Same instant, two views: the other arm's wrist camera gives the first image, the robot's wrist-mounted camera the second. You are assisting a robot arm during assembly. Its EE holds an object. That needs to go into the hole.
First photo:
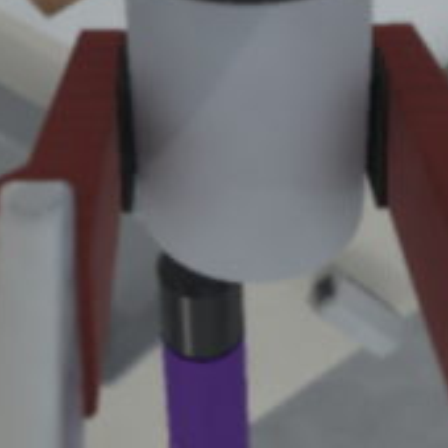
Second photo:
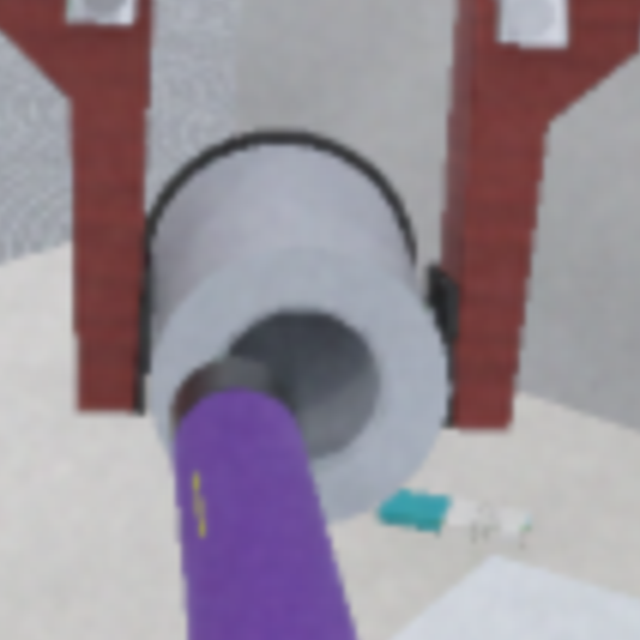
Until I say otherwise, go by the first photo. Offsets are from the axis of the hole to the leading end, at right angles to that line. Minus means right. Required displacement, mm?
-7.2 mm
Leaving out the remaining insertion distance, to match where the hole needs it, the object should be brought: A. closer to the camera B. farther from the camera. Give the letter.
B
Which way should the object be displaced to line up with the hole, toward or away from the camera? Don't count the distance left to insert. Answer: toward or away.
away
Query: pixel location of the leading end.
[198, 259]
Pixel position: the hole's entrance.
[250, 191]
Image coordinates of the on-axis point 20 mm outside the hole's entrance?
[251, 300]
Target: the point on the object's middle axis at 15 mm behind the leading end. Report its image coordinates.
[203, 344]
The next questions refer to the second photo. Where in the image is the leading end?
[231, 414]
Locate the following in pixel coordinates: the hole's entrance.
[299, 390]
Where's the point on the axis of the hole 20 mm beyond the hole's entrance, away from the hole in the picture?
[313, 468]
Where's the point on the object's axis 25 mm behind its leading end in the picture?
[246, 501]
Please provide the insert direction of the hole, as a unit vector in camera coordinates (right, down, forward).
[-0.02, -0.26, 0.97]
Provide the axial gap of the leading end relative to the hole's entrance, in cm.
1.07
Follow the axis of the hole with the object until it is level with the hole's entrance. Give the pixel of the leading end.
[227, 375]
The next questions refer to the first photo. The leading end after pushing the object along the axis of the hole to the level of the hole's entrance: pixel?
[196, 199]
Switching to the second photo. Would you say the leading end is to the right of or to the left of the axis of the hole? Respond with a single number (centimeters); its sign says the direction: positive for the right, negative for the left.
-0.69
